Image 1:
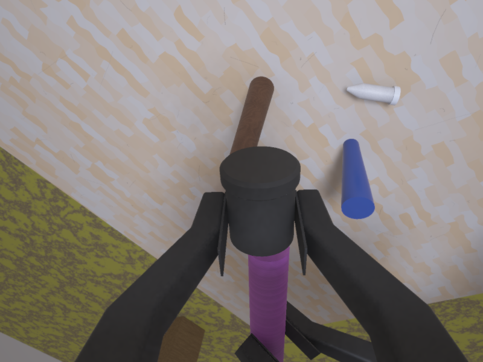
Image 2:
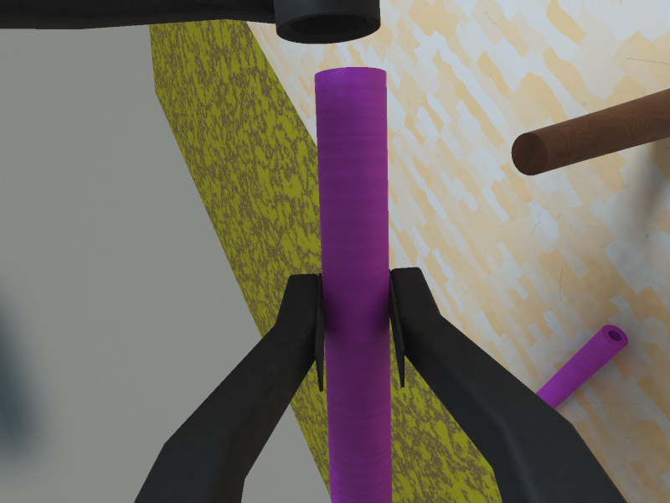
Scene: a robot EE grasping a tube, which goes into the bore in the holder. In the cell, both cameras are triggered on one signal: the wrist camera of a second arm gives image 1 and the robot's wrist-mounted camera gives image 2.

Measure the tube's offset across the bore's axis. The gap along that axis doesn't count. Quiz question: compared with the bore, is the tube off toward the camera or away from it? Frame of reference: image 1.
Away from it
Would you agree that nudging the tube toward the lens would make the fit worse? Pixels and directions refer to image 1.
No
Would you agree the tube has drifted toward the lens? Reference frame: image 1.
No
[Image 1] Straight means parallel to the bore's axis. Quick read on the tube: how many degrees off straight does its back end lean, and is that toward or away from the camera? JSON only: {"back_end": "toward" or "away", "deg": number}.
{"back_end": "toward", "deg": 2}
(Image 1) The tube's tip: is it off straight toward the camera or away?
Away, by 2°.
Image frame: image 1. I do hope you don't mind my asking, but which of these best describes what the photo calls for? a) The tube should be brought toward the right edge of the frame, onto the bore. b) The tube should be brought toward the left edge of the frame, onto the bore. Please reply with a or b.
b
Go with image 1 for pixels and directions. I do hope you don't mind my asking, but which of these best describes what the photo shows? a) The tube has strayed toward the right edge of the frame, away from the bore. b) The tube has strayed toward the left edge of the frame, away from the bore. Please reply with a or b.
a
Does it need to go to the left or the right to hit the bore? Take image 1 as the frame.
left
